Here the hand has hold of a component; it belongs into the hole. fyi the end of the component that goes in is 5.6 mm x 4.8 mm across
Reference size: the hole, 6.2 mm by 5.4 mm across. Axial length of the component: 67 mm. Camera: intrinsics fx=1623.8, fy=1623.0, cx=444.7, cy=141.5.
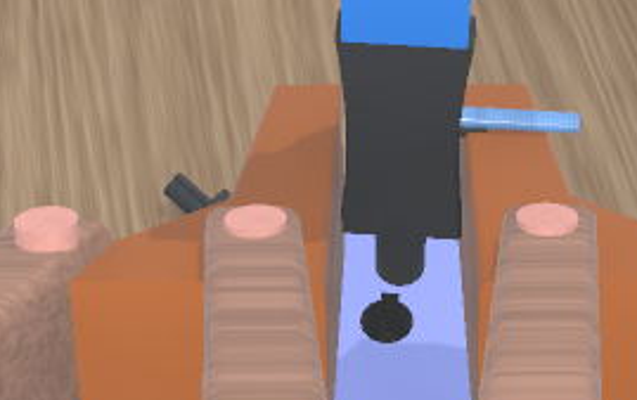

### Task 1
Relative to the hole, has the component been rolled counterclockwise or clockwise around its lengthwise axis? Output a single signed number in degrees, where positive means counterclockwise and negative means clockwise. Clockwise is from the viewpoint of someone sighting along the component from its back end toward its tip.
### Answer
3

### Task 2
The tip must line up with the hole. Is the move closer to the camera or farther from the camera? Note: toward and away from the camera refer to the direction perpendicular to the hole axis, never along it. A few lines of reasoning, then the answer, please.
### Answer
Tip at (399, 267), hole at (386, 321)
Gap along the axis ≈ 10.4 mm
Pushed straight in, it lands at (399, 327)
Its miss has a component of 6.7 px closer to the camera
Scale that way ≈ 8.15 px/mm
Offset = 6.7 / 8.15 = 0.8 mm
Final answer: Farther

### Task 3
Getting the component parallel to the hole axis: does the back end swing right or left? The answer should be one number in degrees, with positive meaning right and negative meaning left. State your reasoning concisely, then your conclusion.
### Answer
Tip at (399, 267)
30 mm back along its center line: (405, 49)
If it were straight, that would be at (401, 53)
The difference has a component of 3.9 px right
At about 12.03 px/mm, that's 3.9 / 12.03 = 0.3 mm
Its back end leans asin(0.3 / 30) = 1° that way, so its tip points left
Final answer: -1
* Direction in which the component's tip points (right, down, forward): [-0.04, 0.66, 0.75]
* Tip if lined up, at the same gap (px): (386, 260)
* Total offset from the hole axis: 1.5 mm
